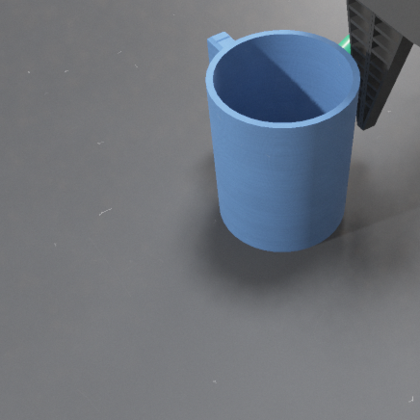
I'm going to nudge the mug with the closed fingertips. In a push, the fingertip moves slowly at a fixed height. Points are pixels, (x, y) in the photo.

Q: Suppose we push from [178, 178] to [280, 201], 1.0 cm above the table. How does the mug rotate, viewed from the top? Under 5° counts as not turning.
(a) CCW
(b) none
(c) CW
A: a

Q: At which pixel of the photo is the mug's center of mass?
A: [275, 147]

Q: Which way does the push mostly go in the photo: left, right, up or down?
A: right
